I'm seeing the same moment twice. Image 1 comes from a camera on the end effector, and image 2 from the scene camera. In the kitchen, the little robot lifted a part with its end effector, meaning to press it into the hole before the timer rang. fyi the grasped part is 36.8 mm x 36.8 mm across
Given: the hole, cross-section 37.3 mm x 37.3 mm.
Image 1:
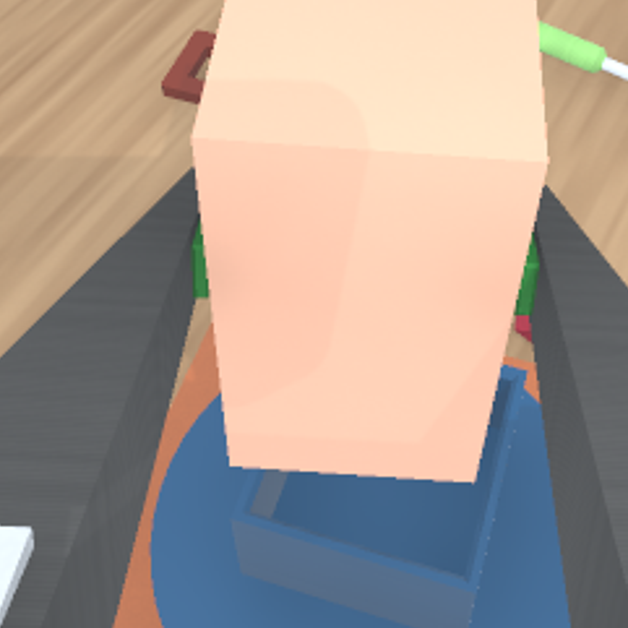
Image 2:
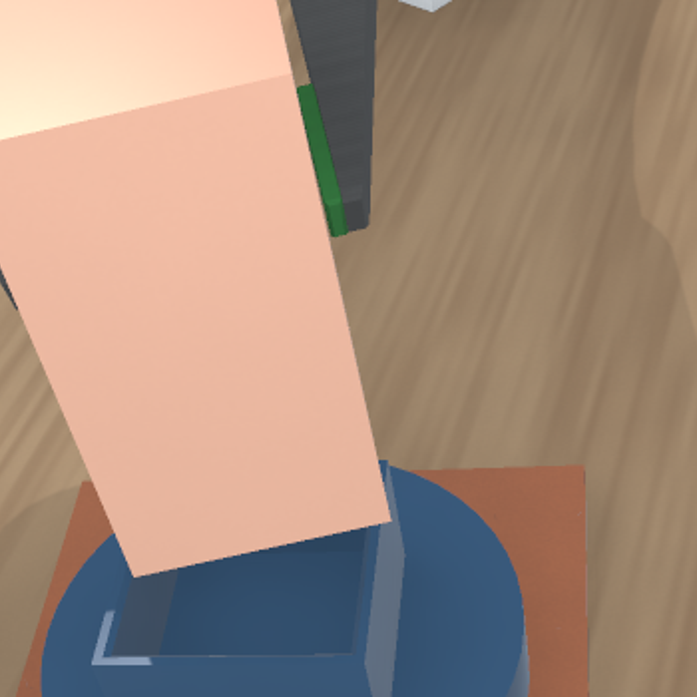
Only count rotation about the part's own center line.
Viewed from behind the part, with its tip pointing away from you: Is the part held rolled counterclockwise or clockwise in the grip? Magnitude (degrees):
1 deg clockwise

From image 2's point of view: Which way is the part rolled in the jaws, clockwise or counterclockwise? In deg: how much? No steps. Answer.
1 deg clockwise

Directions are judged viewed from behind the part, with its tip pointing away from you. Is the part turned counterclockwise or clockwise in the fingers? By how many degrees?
1 deg clockwise
